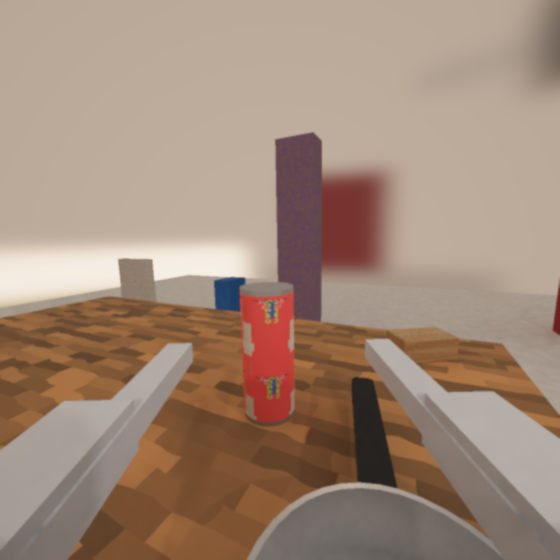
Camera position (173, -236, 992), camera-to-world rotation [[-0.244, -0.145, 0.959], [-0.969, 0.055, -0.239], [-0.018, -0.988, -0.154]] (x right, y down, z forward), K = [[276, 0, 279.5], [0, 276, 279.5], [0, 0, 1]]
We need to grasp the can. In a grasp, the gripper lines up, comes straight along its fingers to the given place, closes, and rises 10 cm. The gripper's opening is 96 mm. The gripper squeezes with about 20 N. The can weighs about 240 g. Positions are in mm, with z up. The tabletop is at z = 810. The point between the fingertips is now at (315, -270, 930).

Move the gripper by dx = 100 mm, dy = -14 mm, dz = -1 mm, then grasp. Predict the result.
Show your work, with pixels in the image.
Open fingertips: (215, 307) and (320, 305)
Their height above the table: 119 mm
Way in: clear.
The fingers overlap it by 4 mm from their tips.
They meet a corner or a slope.
That's too steep for friction to hold.
Answer: It slips out as the fingers close.

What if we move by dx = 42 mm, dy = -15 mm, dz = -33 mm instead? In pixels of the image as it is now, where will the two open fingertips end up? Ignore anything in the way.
(220, 369) and (351, 366)

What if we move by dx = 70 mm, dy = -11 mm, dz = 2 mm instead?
(211, 314) and (329, 311)

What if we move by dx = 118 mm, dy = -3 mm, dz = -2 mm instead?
(202, 305) and (301, 303)

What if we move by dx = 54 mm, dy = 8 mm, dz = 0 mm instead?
(185, 323) and (315, 321)

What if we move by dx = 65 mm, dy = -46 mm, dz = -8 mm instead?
(256, 323) and (372, 321)

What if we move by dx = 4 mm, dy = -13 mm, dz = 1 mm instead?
(215, 344) and (380, 341)

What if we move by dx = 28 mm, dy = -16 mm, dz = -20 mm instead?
(222, 360) and (363, 357)

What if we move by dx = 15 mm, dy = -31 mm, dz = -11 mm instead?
(245, 352) and (394, 349)
